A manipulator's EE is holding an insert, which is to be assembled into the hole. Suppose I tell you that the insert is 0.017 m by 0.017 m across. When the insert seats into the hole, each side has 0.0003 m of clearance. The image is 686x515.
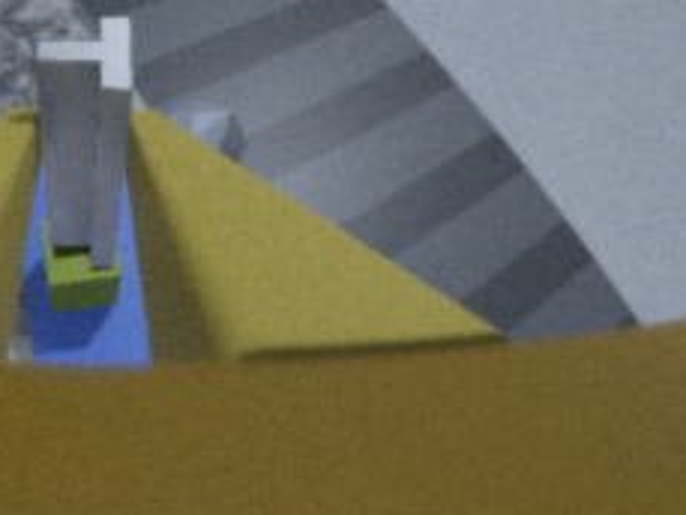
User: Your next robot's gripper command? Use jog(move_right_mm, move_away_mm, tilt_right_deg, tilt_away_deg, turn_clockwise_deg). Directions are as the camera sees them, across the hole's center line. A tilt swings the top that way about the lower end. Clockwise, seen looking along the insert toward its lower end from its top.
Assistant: jog(-0.1, 15.2, 0, 0, -9)
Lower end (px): (81, 237)
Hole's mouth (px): (80, 246)
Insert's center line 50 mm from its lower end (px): (82, 134)
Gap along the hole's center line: 40 mm
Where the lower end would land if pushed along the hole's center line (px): (80, 290)
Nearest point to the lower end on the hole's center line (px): (81, 187)
